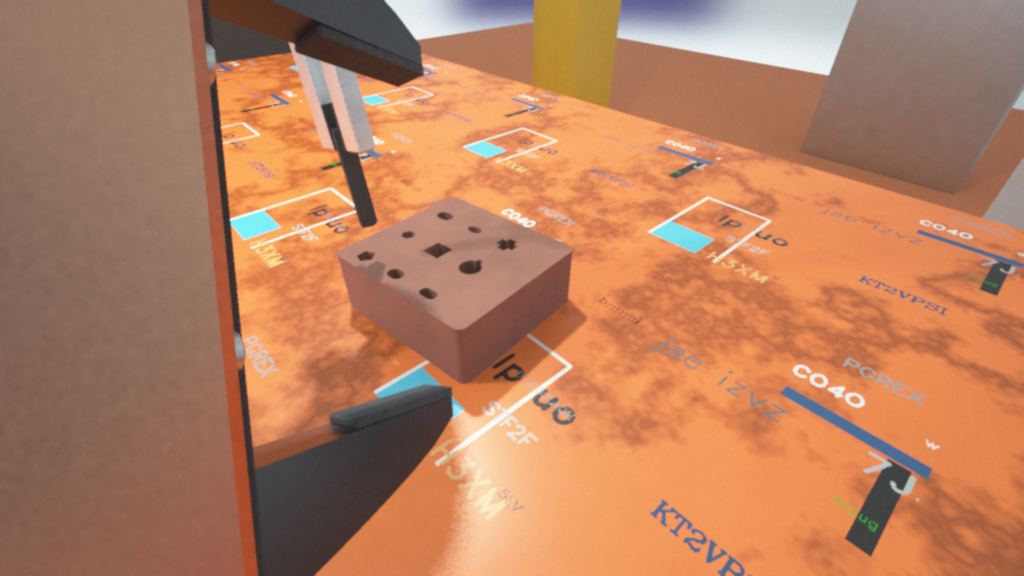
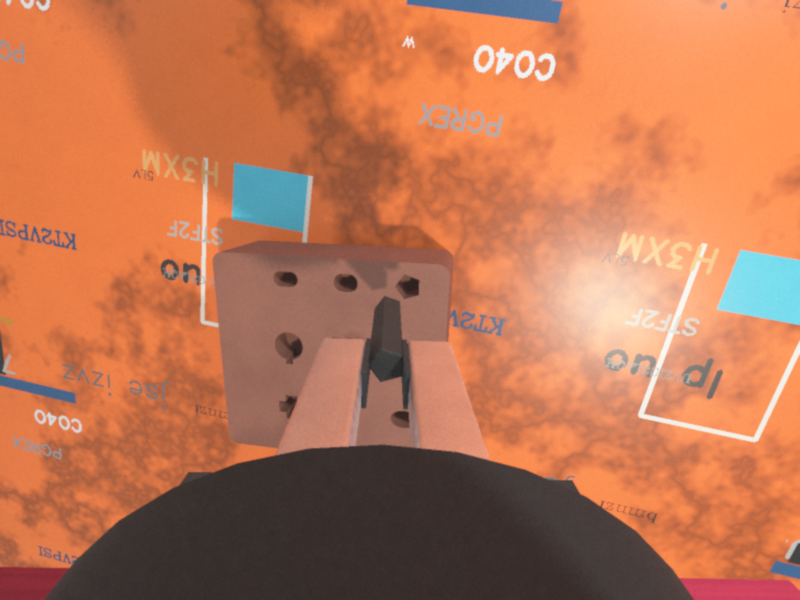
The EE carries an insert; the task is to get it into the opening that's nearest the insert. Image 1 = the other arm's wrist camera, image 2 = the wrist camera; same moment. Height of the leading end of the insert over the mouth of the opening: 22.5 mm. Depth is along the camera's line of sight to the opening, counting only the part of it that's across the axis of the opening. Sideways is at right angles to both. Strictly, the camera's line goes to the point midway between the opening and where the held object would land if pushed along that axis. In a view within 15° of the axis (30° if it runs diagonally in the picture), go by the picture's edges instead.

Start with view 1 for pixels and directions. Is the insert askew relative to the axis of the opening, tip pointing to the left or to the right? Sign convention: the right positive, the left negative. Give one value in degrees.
4.5

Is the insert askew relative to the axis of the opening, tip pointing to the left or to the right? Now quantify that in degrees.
Right, 4.5 degrees

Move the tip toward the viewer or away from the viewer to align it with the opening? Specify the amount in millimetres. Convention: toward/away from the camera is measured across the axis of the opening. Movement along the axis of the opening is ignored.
Away, 2 mm

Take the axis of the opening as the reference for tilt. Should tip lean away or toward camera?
away
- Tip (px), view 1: (368,224)
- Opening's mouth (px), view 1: (366,256)
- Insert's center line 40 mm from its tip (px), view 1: (348,157)
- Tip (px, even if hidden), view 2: (388,308)
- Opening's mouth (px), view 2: (408,287)
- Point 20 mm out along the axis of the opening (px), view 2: (401,298)
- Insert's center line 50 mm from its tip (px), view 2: (387,358)
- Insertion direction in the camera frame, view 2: [0.16, -0.28, 0.95]
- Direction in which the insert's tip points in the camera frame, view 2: [-0.01, -0.30, 0.95]
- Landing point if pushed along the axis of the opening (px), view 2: (397,294)
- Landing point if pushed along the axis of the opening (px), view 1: (375,256)
